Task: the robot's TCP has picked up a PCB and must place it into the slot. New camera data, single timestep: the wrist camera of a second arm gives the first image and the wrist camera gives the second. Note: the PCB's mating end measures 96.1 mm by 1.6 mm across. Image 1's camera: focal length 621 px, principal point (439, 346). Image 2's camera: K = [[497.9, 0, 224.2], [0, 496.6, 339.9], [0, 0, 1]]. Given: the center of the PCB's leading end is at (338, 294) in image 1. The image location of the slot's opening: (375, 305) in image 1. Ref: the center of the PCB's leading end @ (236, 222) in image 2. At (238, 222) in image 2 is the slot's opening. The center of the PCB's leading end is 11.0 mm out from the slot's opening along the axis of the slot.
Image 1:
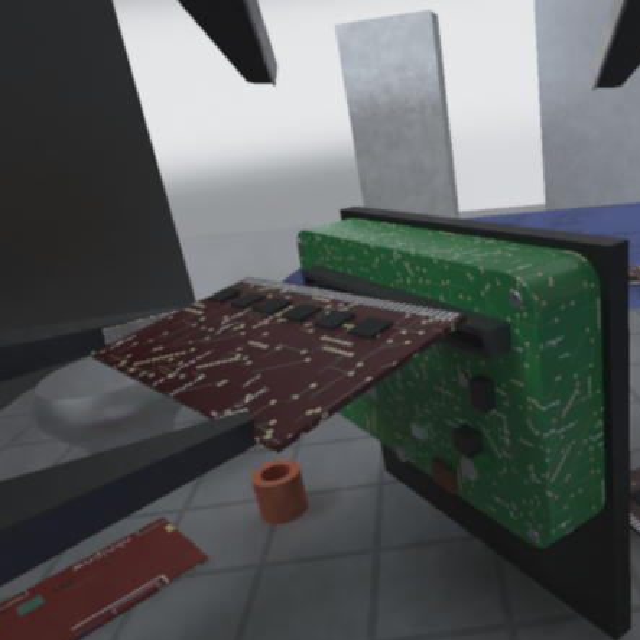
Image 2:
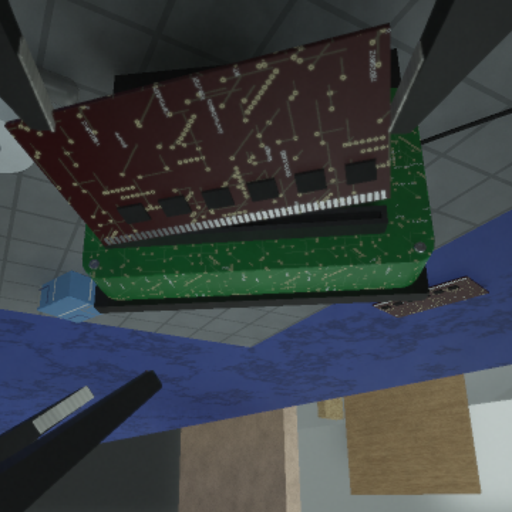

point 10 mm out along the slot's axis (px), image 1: (345, 315)
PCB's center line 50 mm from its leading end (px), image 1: (176, 385)
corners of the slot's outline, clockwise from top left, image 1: (305, 276), (479, 336), (481, 348), (307, 285)
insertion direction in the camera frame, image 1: [0.80, -0.31, 0.52]
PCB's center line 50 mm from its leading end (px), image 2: (181, 92)
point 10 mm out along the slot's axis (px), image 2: (236, 206)
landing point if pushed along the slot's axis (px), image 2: (239, 239)
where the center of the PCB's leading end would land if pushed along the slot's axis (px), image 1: (371, 284)
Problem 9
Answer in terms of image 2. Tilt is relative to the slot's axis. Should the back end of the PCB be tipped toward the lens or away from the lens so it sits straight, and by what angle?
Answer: Toward the lens, 9.6°
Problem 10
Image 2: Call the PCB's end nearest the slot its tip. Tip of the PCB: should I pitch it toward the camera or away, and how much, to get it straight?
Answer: Away, 9.6°
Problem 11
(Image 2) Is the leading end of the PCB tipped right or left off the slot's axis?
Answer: right
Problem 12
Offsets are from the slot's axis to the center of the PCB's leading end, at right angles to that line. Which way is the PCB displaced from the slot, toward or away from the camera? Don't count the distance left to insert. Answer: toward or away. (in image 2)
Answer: toward
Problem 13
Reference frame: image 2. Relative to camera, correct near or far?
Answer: Far
